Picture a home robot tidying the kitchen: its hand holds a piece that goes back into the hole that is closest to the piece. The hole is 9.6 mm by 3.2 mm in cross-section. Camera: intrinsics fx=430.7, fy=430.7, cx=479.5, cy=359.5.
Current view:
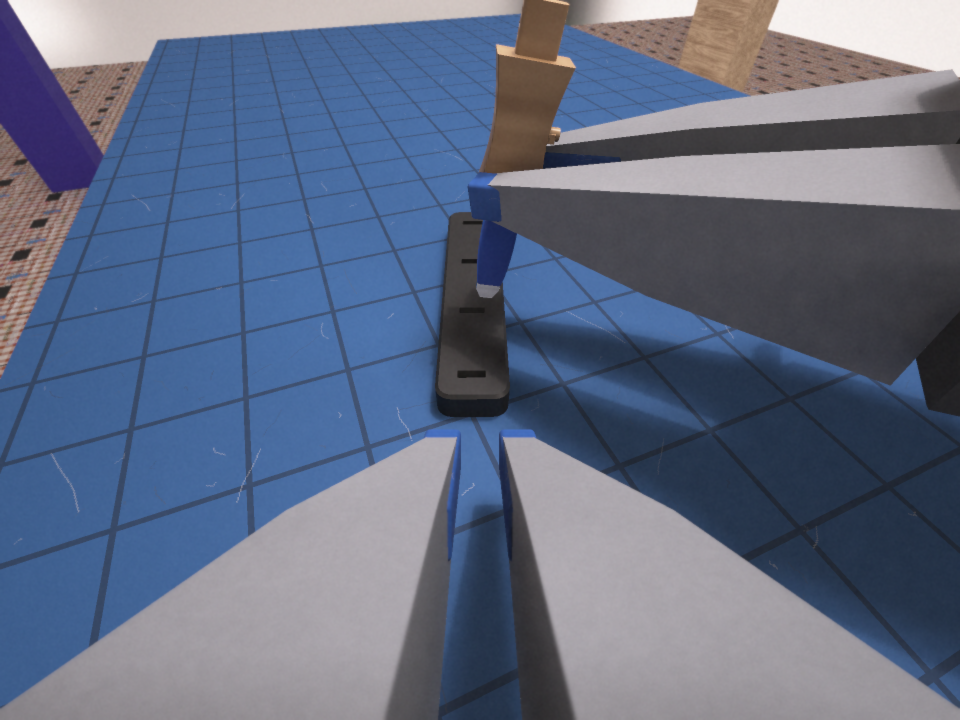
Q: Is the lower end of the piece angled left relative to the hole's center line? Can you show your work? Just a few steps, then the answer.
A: Lower end at (485,296)
50 mm back along its center line: (513,162)
If it were straight, that would be at (487,160)
The difference has a component of 25.5 px right
At about 3.44 px/mm, that's 25.5 / 3.44 = 7.4 mm
Its upper end leans asin(7.4 / 50) = 9° that way, so its lower end points left
=> yes
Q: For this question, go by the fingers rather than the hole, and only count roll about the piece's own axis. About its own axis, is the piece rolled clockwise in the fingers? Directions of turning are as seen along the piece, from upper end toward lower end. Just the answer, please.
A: no
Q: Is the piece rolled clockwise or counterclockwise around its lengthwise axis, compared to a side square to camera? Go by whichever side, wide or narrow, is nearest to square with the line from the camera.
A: counterclockwise
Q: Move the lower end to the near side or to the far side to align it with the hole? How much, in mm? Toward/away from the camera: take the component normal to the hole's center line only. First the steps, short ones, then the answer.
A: Lower end at (485,296), hole at (472,310)
Gap along the axis ≈ 4.4 mm
Pushed straight in, it lands at (485,305)
Its miss has a component of 4.4 px to the far side
Scale that way ≈ 1.71 px/mm
Offset = 4.4 / 1.71 = 2.6 mm
=> near side, 2.6 mm
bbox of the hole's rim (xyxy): [459, 307, 484, 312]
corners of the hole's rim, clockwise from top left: (459,307), (484,307), (484,312), (459,312)
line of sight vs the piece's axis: 52 deg
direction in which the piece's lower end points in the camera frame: [-0.15, 0.68, 0.72]
